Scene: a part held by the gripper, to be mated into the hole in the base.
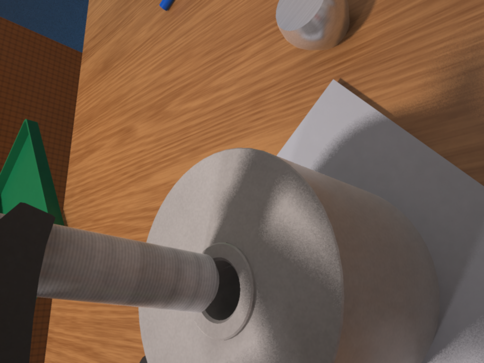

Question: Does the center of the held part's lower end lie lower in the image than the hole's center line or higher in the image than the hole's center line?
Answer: higher
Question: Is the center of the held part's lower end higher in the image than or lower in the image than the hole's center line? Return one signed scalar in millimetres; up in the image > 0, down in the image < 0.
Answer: 1.4
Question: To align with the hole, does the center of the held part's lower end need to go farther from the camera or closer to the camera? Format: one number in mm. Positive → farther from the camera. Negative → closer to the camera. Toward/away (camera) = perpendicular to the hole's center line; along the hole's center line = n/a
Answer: -2.3
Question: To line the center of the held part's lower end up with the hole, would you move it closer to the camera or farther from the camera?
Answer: closer
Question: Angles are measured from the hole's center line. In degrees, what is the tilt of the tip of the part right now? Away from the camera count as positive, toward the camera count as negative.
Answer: -10°
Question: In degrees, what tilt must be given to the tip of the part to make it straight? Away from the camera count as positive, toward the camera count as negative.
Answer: +10°
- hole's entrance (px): (217,289)
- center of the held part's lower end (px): (207,283)
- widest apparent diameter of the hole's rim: 60 px
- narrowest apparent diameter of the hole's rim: 40 px
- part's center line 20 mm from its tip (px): (131,272)
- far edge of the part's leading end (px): (197,284)
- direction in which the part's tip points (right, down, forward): [0.79, 0.27, 0.55]
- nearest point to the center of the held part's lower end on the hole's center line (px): (213,289)
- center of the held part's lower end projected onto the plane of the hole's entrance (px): (211,284)
